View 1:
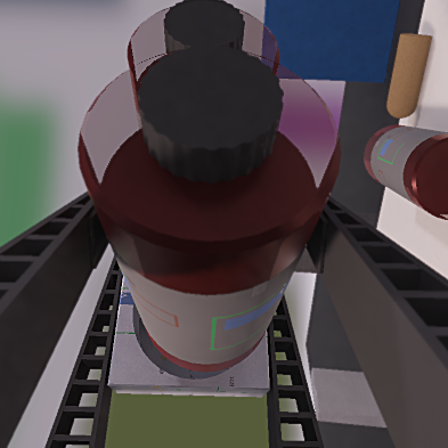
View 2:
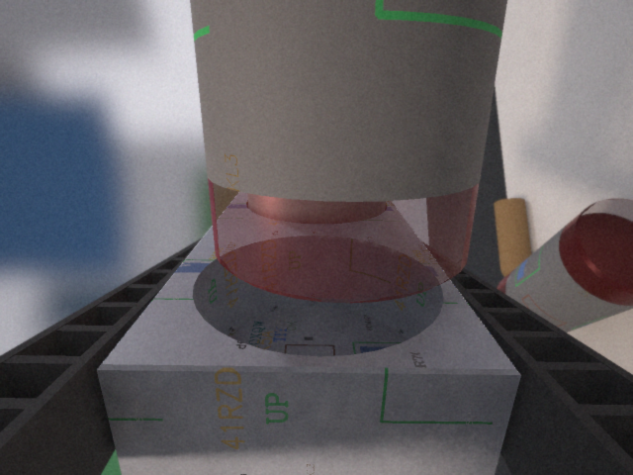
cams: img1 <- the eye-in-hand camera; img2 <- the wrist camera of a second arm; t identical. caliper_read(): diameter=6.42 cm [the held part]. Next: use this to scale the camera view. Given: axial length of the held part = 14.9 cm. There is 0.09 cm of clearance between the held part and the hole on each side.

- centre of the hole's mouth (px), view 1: [195, 310]
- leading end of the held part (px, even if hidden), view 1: [206, 304]
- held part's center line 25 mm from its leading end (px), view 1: [206, 287]
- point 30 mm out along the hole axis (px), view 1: [195, 291]
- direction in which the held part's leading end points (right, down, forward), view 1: [-0.02, 0.57, 0.82]
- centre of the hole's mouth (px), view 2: [318, 277]
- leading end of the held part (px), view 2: [338, 246]
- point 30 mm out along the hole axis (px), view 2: [320, 168]
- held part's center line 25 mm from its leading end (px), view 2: [341, 151]
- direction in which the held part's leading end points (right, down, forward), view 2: [0.00, 0.94, 0.34]
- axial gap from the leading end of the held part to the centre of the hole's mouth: 9 mm
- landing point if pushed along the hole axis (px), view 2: [337, 276]
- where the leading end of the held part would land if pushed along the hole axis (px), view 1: [206, 309]
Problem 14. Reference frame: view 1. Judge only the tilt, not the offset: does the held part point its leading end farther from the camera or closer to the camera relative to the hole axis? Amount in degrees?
1° closer
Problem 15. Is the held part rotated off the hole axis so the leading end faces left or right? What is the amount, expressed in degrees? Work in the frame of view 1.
1° right
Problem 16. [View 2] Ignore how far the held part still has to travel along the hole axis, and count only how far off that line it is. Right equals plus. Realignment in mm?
-5 mm
